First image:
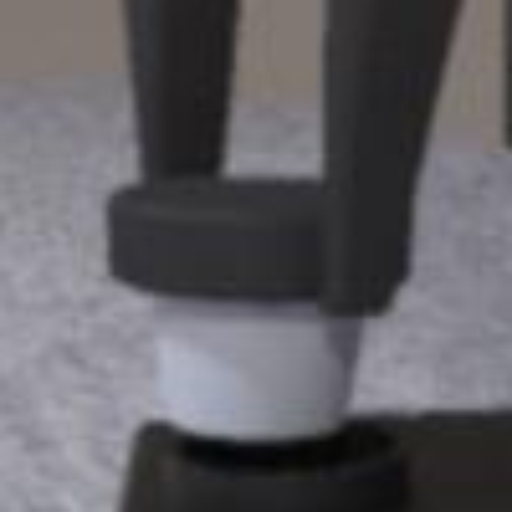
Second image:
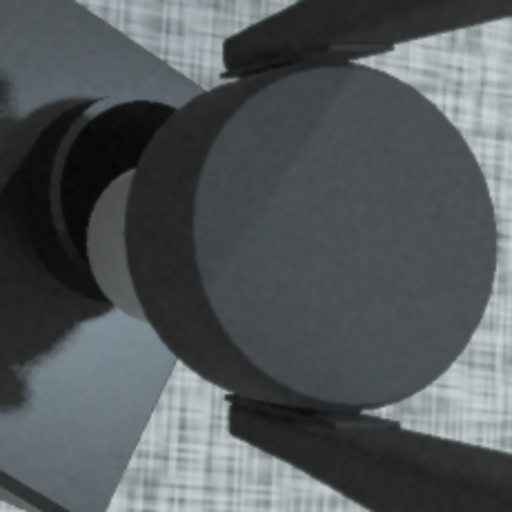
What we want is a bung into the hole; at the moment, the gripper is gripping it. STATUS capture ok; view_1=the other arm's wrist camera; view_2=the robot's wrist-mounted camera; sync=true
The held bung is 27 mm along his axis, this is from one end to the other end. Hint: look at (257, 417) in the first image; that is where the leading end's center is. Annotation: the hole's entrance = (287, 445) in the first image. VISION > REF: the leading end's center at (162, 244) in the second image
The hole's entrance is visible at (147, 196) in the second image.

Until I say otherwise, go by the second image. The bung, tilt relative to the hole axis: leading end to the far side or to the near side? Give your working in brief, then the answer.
If it were straight, the bung would be seen about 40° from end-on
It's seen about 37° from end-on
Its back end leans 40 - 37 = 3° to the near side, so its leading end points to the far side
Final answer: Far side
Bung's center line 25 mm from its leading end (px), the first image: (260, 206)
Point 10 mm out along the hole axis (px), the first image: (284, 361)
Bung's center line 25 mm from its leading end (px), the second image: (334, 234)
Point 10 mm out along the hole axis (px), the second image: (208, 189)
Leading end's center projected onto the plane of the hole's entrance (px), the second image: (151, 245)
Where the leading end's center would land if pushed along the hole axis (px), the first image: (258, 434)
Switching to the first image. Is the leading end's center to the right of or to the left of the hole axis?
Left
